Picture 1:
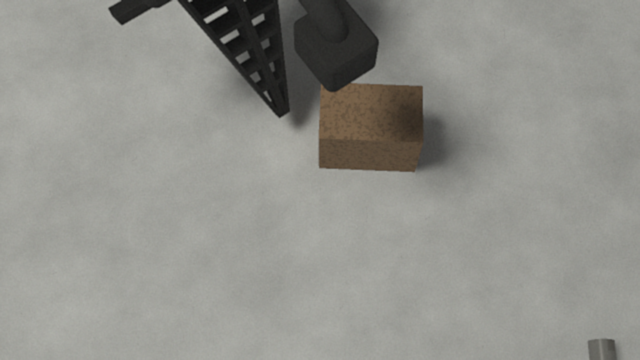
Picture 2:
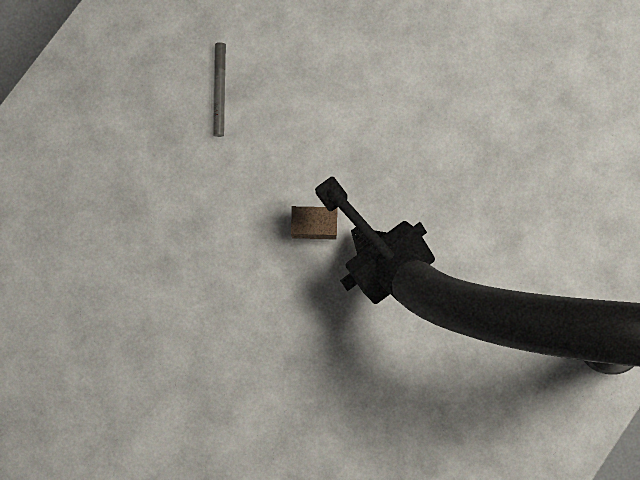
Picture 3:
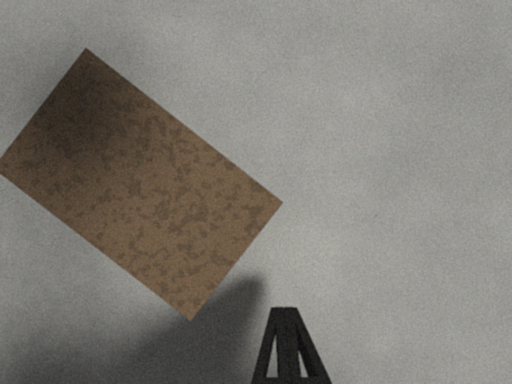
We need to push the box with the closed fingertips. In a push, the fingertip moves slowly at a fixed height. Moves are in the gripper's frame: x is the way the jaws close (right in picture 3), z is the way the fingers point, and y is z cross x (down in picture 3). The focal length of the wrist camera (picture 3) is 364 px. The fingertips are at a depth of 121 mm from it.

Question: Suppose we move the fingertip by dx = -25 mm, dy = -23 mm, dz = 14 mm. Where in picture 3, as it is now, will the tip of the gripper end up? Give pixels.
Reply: (208, 231)

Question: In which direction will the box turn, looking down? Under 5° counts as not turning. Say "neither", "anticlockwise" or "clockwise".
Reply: neither

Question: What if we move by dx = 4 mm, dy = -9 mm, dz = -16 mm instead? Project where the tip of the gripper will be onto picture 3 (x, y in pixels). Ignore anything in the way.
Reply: (303, 337)

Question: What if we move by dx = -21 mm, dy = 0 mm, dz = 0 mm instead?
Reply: (219, 312)

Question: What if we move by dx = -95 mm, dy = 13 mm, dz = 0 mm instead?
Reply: (10, 337)

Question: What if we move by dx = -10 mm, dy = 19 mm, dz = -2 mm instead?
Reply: (252, 351)
